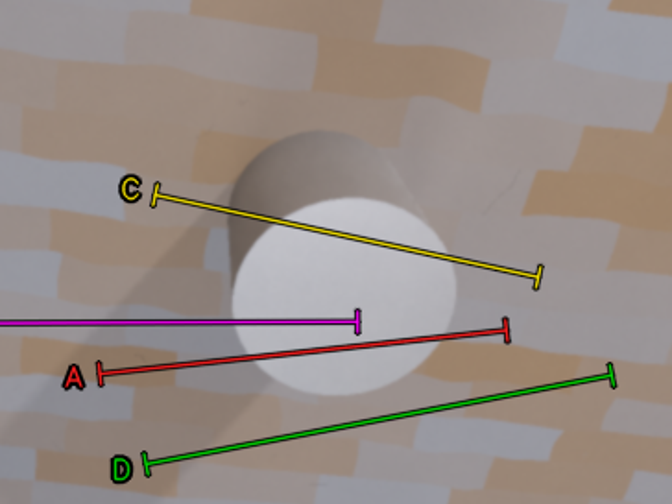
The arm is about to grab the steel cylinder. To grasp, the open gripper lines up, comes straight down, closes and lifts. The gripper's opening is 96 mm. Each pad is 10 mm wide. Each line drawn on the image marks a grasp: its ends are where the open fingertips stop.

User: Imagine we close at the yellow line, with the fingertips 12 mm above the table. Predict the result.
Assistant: It's held firmly, and lifts cleanly.
